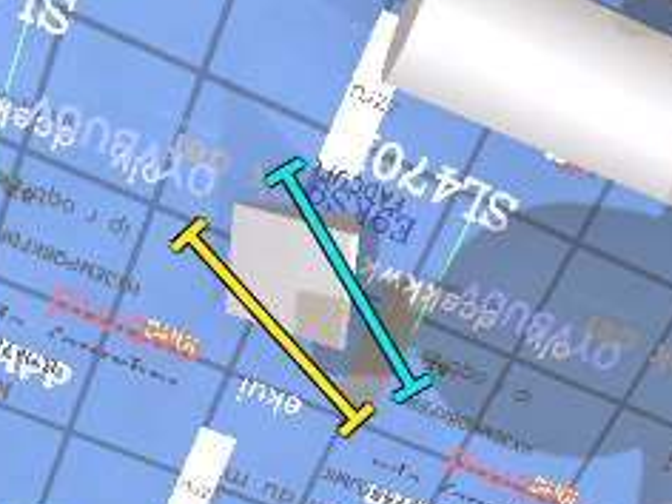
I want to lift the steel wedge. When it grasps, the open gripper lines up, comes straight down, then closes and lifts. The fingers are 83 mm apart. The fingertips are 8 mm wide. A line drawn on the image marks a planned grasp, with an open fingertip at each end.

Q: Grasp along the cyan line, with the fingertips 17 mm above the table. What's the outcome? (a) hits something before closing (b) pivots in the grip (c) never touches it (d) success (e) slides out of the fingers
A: e
